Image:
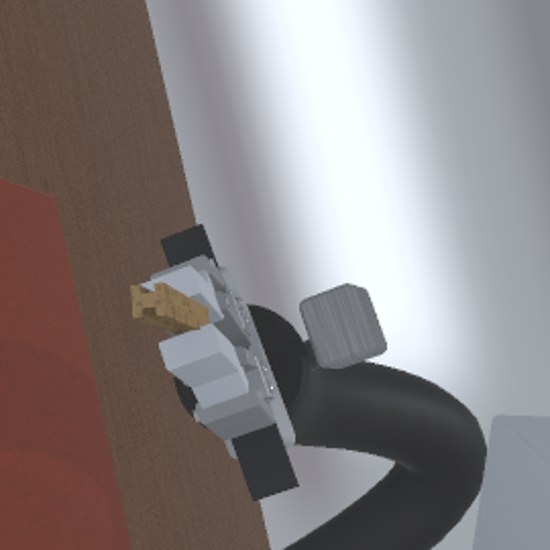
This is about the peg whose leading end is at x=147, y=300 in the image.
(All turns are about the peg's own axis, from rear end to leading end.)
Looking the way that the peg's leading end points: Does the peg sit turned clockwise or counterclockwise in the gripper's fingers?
Counterclockwise
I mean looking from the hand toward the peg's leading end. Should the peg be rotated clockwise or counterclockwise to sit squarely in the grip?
Clockwise
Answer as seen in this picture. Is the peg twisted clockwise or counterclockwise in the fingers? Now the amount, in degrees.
Clockwise, 15.5 degrees
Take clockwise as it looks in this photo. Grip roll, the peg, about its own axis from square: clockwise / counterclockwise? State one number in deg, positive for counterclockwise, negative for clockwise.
-15.5
